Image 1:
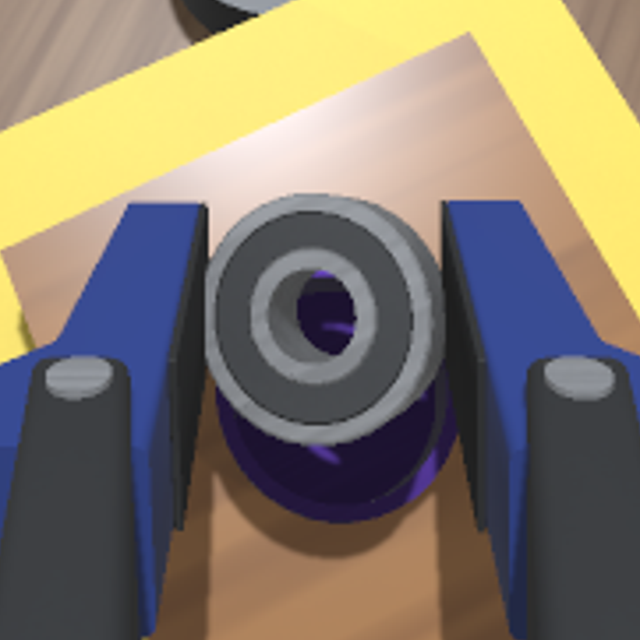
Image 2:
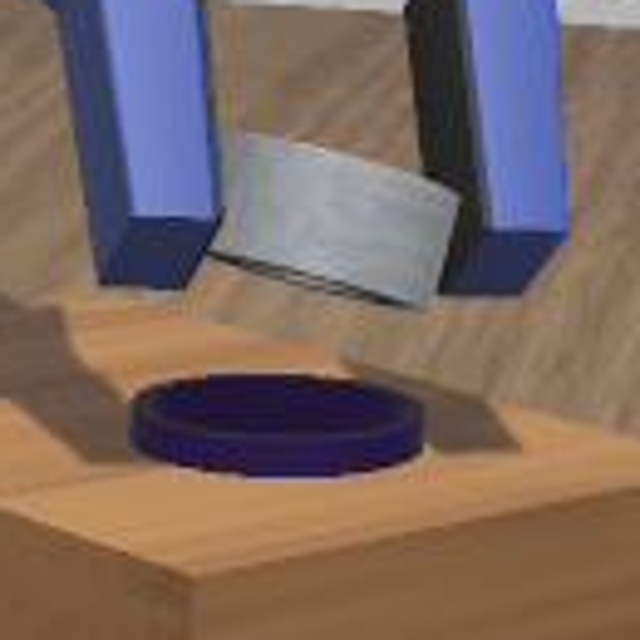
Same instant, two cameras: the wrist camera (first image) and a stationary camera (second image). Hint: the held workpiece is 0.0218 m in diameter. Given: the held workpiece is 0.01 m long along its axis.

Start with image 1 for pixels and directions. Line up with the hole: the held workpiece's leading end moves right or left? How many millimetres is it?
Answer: 1 mm right
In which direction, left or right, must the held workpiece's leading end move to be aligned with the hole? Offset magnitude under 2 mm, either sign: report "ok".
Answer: ok
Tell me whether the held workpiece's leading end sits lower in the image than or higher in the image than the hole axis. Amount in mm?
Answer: 6 mm higher
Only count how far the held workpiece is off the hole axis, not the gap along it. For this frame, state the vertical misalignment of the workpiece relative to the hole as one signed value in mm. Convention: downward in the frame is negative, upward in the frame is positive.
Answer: +6 mm
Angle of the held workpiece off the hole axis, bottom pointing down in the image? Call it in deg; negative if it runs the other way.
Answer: -10
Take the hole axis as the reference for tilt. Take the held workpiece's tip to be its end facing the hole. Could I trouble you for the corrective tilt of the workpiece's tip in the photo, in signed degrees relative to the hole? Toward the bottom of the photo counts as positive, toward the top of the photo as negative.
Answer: +10°
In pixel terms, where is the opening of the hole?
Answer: (338, 385)
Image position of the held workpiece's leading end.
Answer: (337, 310)
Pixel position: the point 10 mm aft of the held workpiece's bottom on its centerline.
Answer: (312, 315)
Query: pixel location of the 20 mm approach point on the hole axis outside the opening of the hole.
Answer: (350, 363)
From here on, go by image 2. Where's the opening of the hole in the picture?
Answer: (278, 405)
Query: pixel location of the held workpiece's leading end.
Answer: (307, 280)
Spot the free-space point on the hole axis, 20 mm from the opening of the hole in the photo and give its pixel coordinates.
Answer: (287, 181)
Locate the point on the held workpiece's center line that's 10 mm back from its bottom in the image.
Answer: (337, 168)
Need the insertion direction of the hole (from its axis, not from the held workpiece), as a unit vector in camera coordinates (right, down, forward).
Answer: [-0.06, 0.98, 0.18]
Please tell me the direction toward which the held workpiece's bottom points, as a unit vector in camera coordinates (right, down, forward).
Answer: [-0.25, 0.96, -0.11]
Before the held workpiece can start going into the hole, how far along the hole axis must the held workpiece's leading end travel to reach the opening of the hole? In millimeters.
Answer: 12 mm
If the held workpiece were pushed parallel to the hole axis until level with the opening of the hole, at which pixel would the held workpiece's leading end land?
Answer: (302, 420)
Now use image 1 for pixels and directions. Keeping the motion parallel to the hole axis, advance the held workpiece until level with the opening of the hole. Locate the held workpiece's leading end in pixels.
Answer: (331, 328)
